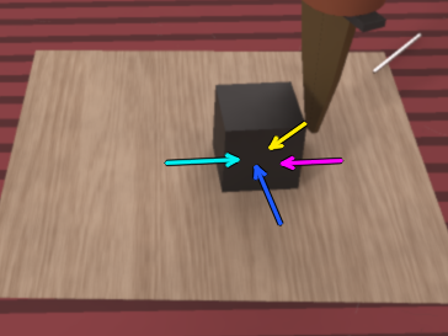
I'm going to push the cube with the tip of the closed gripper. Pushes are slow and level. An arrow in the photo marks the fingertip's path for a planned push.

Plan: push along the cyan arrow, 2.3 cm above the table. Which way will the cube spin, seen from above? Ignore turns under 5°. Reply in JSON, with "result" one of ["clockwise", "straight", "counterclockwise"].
{"result": "counterclockwise"}
